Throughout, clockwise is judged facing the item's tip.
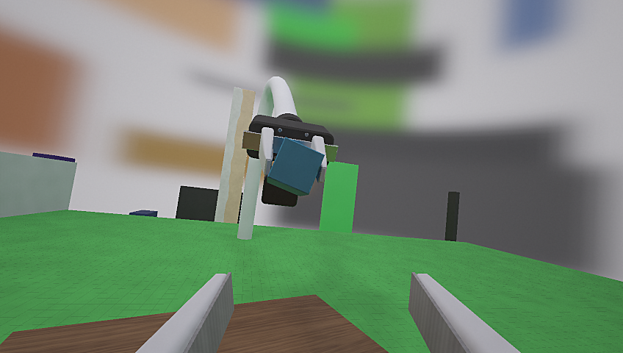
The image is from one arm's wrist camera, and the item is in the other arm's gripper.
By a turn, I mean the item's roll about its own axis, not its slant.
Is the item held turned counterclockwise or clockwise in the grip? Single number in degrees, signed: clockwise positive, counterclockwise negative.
16

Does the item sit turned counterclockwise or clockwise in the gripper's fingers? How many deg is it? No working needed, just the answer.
16 degrees clockwise
